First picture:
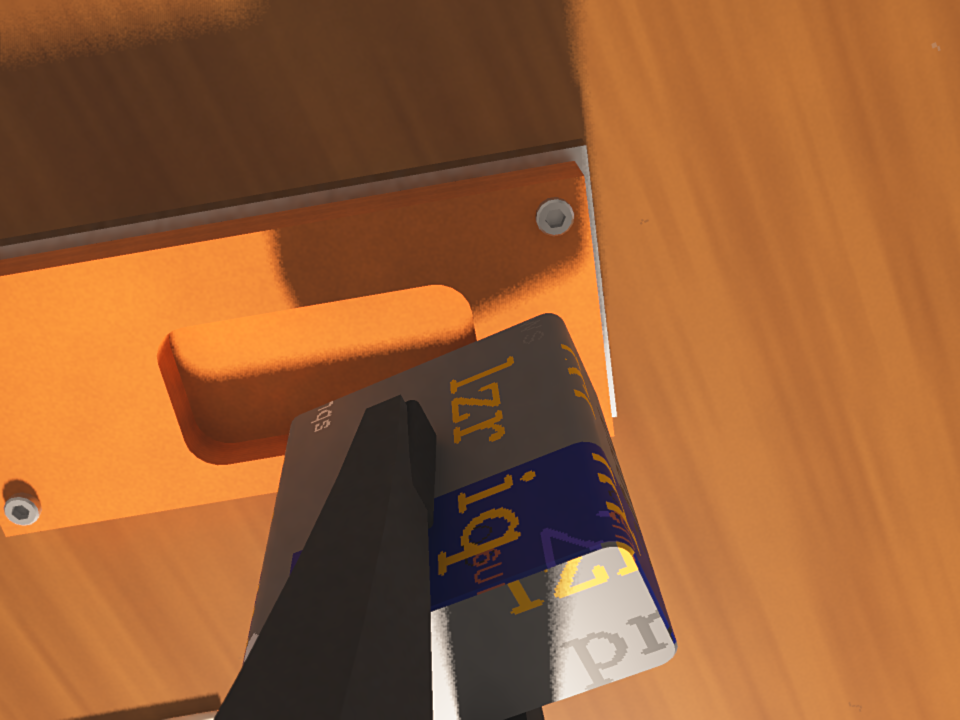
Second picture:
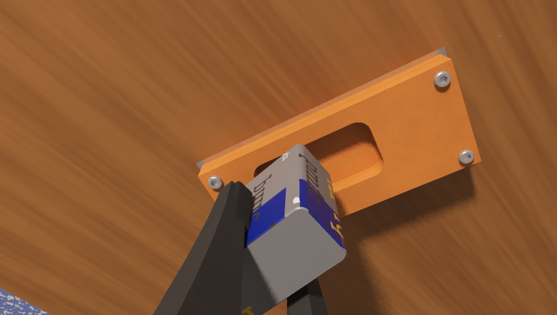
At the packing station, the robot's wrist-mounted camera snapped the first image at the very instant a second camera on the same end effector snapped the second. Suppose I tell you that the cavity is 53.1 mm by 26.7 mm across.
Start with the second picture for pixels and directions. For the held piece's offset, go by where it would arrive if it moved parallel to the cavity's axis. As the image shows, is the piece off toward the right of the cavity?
No

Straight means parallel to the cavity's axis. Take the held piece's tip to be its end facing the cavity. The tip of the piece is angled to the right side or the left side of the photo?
It is angled to the right side.

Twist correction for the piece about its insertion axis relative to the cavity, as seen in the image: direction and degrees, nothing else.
clockwise 15°

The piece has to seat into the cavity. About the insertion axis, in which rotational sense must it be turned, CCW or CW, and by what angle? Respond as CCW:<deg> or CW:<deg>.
CW:15

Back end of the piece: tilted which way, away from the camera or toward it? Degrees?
Toward the camera, 5°

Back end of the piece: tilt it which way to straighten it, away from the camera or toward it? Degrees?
Away from the camera, 5°

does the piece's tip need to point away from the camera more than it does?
no

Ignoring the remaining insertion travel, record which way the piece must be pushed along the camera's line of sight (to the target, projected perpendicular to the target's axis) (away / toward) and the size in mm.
Toward, 3.2 mm

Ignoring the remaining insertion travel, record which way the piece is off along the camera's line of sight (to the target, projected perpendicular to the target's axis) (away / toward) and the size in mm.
Away, 3.2 mm

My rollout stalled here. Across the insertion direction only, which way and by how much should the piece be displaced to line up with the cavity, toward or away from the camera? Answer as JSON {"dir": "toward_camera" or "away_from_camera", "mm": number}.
{"dir": "toward_camera", "mm": 3.2}
